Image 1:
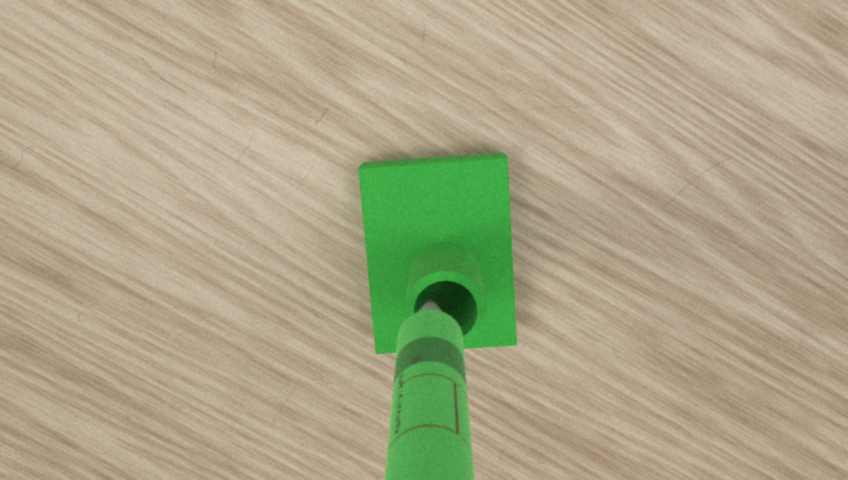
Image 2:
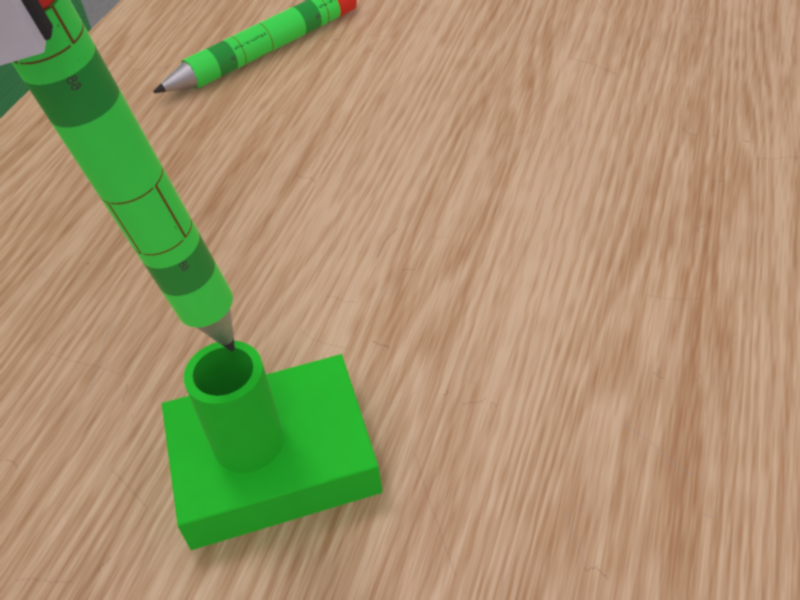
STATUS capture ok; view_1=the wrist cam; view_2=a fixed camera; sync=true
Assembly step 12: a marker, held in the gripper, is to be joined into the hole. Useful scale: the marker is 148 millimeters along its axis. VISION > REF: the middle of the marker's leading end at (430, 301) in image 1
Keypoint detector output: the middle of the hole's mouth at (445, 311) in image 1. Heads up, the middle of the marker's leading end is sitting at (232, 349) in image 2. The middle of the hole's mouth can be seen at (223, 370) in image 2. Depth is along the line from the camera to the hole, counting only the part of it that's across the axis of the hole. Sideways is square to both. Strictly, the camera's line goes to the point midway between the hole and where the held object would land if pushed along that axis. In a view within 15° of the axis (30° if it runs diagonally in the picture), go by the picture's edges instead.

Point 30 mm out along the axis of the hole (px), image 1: (446, 344)
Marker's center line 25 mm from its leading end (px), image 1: (430, 339)
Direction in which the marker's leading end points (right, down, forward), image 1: [0.01, -0.35, 0.94]
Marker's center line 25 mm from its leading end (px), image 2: (205, 303)
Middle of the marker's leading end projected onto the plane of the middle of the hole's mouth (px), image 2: (235, 357)
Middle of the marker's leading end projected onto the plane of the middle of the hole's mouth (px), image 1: (430, 297)

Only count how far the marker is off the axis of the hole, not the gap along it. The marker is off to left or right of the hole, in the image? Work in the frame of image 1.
Left

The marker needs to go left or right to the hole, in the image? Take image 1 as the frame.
Right

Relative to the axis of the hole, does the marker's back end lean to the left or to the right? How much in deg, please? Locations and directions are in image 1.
Right, 1°

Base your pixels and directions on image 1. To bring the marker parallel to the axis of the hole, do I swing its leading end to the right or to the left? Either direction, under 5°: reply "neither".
neither

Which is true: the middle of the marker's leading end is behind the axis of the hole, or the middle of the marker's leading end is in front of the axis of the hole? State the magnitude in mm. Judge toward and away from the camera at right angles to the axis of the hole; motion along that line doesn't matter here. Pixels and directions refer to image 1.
In front, 4.5 mm

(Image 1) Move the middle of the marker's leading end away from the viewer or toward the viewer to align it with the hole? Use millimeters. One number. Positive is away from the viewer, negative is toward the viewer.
+4.5

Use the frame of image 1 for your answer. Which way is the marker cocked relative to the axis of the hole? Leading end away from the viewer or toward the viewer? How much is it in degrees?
Toward, 8°

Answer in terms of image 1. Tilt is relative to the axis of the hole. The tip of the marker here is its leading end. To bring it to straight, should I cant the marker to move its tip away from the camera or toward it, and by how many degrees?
Tip away from the camera, 8°

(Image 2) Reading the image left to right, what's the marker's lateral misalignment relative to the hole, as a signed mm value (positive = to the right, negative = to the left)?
+5.3 mm

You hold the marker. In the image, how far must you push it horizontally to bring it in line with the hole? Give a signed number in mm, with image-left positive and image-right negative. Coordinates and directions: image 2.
+5.3 mm

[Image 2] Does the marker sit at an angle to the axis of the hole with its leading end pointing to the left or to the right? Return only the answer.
Right

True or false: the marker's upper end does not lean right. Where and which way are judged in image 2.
true
